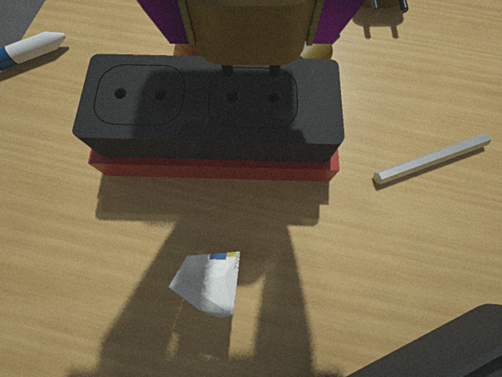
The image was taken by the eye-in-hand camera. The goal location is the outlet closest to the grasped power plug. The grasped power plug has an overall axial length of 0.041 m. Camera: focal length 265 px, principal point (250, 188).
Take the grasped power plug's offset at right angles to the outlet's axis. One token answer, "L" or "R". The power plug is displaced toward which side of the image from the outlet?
L
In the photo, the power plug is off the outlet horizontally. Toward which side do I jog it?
The right side
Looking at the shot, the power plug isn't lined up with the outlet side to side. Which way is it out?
Left
